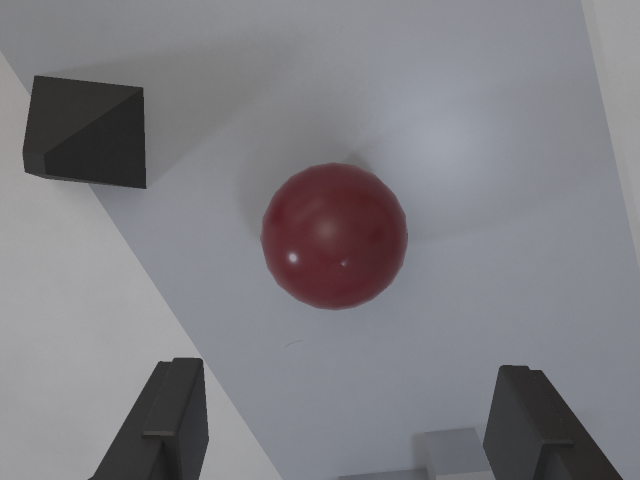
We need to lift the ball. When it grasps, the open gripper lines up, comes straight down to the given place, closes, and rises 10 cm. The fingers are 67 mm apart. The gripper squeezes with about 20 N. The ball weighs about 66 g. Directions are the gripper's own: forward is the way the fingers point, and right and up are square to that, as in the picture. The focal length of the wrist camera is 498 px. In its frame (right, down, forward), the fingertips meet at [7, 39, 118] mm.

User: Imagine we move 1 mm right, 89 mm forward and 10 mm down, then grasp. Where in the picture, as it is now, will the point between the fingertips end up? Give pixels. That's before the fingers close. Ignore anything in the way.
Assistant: [336, 272]

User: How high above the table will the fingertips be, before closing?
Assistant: 36 mm

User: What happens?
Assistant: It's held firmly, and lifts cleanly.

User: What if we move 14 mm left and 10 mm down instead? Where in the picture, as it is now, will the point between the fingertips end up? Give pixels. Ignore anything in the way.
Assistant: [288, 434]

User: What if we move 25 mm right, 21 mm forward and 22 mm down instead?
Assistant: [426, 414]

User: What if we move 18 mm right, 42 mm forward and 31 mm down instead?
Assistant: [390, 390]

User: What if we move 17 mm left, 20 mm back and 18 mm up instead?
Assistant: [269, 400]
